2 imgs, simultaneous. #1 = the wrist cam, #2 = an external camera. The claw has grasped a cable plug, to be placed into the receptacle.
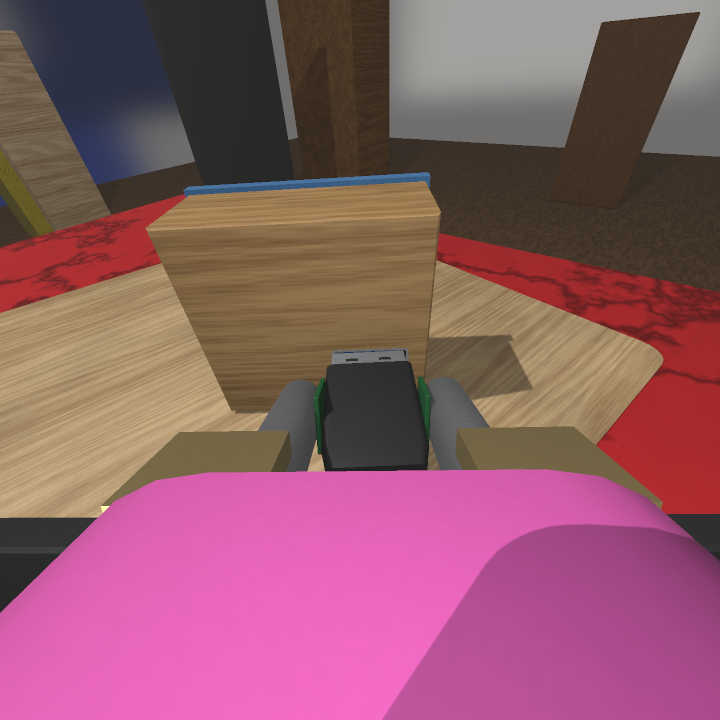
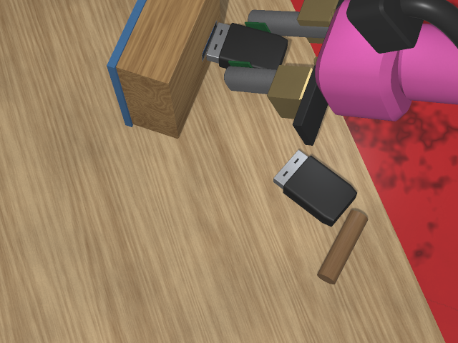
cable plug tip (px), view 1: (368, 359)
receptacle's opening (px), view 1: (370, 359)
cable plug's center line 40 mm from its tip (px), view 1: (375, 457)
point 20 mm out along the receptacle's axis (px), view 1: (370, 400)
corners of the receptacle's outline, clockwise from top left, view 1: (333, 352), (406, 349), (405, 366), (336, 368)
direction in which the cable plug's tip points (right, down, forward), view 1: [-0.03, -0.66, 0.75]
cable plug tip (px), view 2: (212, 41)
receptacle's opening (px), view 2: (209, 40)
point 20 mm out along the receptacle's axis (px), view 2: (238, 49)
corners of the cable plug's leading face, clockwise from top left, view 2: (218, 21), (218, 27), (206, 60), (206, 54)
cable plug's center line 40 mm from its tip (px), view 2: (272, 57)
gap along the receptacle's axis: 0.0024 m
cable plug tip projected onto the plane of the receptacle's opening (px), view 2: (209, 40)
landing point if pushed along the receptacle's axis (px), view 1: (368, 355)

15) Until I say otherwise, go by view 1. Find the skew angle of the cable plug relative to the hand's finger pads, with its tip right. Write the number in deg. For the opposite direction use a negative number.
-2

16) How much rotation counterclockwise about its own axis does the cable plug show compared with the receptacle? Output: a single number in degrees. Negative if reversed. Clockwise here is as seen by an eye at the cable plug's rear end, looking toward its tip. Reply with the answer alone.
-1

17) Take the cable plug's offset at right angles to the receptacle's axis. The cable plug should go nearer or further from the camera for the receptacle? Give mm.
Further, 2.1 mm.

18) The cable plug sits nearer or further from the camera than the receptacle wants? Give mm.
Nearer, 2.1 mm.

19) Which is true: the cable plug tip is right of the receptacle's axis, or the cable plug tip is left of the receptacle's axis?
left

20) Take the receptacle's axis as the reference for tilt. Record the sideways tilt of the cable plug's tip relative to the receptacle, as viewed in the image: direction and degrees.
Left, 2°

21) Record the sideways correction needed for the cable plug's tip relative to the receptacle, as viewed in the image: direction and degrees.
Right, 2°

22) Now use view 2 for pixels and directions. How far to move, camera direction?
2.2 mm away from the camera.

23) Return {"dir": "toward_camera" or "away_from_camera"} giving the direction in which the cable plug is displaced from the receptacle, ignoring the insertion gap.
{"dir": "toward_camera"}
